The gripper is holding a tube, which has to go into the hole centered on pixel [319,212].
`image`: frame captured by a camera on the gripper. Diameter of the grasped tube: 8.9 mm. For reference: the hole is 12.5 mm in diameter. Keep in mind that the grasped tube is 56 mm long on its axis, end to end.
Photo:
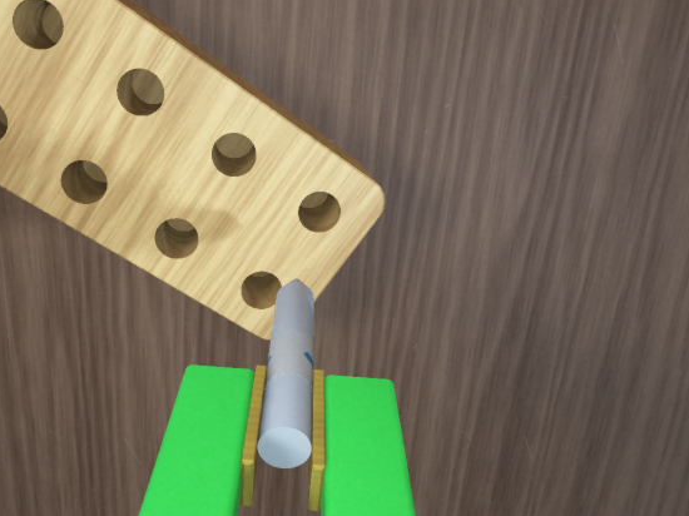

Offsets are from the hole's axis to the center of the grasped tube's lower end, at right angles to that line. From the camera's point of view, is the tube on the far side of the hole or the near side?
The far side

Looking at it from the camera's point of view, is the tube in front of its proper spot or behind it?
behind

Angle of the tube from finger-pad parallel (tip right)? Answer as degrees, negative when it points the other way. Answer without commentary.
0

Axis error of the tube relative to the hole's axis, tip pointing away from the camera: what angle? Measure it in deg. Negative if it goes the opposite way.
-3

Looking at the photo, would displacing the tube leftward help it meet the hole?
No

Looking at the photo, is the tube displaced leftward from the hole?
Yes

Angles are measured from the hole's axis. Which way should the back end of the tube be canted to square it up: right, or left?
It should be canted right.

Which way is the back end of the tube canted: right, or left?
It's canted left.

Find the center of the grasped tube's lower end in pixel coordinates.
(296, 282)

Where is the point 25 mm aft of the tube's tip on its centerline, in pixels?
(292, 340)

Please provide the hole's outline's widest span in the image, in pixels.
43

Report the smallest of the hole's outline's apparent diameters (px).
40

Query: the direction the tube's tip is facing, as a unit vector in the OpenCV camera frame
[0.03, -0.42, 0.91]

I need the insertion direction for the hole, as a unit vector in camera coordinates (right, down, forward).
[-0.09, -0.33, 0.94]

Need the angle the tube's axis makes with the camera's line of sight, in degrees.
29

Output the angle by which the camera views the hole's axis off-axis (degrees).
18

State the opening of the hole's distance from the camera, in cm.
18.2 cm

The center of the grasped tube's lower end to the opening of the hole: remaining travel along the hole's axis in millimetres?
31.1 mm

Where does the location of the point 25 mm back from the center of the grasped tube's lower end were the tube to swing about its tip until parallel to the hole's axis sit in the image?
(307, 329)

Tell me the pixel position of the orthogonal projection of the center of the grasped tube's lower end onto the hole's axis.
(335, 249)

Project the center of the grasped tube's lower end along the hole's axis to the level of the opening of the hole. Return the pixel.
(286, 240)
